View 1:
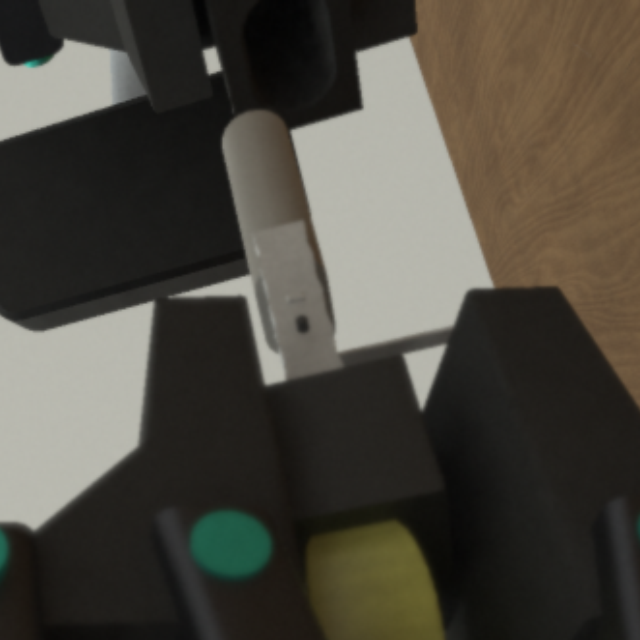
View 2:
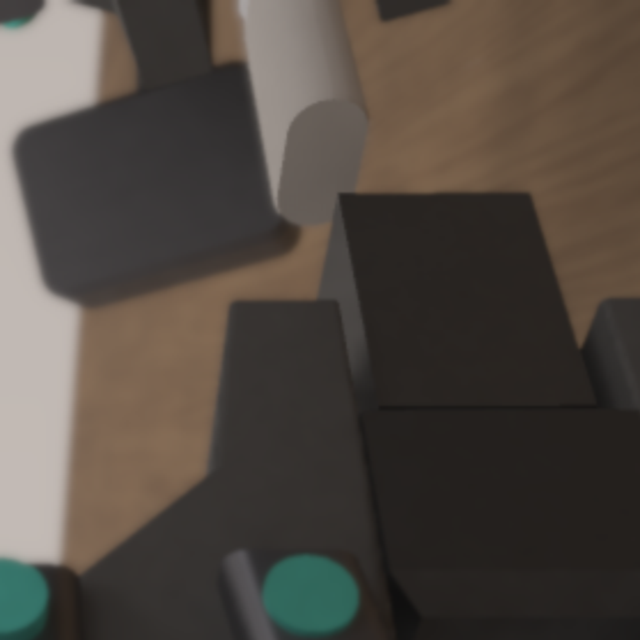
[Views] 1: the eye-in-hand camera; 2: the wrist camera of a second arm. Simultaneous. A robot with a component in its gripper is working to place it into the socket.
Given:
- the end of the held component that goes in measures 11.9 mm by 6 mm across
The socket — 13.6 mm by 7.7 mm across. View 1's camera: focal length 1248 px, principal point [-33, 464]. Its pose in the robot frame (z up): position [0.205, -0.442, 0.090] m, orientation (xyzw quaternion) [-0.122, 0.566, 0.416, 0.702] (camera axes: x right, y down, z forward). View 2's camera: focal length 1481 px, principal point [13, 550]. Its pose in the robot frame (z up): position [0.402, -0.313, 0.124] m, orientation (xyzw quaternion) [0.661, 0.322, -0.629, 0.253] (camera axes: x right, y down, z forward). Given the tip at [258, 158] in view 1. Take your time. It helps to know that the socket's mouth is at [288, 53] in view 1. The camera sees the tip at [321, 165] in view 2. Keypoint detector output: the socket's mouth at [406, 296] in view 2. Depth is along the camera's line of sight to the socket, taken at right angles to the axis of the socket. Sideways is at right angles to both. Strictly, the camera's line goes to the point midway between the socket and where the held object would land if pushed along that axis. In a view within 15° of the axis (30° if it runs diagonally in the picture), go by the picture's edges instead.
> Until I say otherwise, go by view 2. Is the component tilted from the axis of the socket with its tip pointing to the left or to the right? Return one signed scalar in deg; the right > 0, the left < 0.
1

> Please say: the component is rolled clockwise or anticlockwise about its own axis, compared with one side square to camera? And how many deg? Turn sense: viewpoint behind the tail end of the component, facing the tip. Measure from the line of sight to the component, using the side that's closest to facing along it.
18° anticlockwise

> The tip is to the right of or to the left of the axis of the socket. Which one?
left

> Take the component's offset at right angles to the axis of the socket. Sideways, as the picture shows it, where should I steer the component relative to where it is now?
Further right

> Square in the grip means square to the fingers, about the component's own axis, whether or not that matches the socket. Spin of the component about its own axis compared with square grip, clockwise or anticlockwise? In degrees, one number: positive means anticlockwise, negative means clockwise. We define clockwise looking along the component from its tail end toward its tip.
17

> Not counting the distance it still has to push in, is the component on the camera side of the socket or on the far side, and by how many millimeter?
On the camera side, 5.0 mm.

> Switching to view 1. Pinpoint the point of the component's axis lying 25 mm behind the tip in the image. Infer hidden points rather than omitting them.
[304, 343]

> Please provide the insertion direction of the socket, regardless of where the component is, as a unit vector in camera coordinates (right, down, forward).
[-0.02, -0.77, 0.64]

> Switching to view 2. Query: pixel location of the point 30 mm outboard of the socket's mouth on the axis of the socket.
[350, 44]

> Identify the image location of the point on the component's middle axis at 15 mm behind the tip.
[295, 43]

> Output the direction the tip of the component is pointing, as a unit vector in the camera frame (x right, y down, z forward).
[0.01, 0.80, -0.61]

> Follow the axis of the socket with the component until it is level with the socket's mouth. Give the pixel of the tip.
[338, 258]

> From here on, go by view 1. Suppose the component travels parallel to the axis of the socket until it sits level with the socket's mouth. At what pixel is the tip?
[241, 98]
